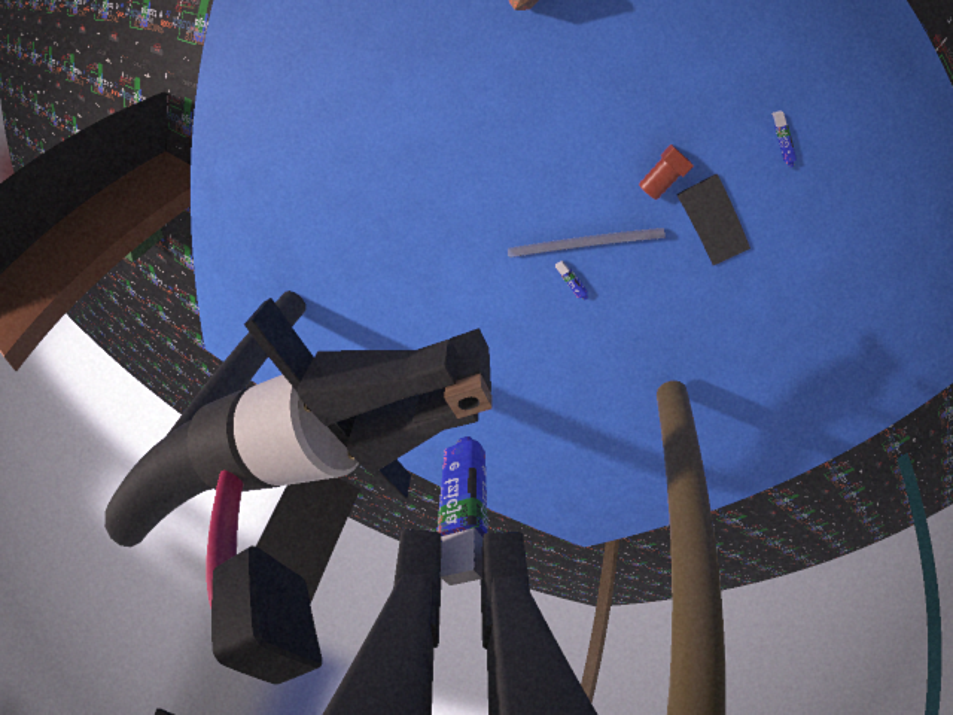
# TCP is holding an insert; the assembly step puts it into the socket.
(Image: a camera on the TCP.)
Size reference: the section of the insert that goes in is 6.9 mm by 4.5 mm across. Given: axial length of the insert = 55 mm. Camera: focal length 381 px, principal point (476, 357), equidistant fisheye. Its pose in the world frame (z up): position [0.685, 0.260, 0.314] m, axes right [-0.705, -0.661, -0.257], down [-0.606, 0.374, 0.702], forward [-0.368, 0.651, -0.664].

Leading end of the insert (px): (465, 440)
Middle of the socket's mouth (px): (468, 403)
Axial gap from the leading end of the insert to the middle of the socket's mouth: 15 mm
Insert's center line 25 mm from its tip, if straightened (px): (464, 501)
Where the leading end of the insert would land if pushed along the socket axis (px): (465, 410)
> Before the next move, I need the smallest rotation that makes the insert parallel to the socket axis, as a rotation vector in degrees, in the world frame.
[-7, -6, -3]
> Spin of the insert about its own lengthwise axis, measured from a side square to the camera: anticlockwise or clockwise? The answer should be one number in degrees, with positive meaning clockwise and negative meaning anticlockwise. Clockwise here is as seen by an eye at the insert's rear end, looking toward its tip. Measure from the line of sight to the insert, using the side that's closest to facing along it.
-28
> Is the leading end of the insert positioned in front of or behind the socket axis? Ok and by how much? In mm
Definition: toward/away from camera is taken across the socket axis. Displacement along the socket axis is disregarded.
4 mm behind
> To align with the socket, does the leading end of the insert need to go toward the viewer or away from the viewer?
Toward
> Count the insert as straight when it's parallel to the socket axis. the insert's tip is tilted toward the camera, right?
no
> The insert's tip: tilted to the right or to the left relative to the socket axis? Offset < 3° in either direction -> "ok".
ok
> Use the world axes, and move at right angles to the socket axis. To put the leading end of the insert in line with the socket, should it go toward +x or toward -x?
+x
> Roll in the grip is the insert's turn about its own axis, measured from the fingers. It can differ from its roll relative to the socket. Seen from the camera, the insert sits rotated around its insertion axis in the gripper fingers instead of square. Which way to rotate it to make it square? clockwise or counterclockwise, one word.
clockwise
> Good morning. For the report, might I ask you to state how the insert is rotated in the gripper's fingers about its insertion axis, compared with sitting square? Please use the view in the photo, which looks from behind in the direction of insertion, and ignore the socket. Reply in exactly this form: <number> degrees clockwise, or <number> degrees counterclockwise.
28 degrees counterclockwise
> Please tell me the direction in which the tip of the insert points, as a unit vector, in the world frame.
[-0.05, 0.41, -0.91]
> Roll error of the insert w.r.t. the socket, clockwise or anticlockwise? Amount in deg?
3° anticlockwise
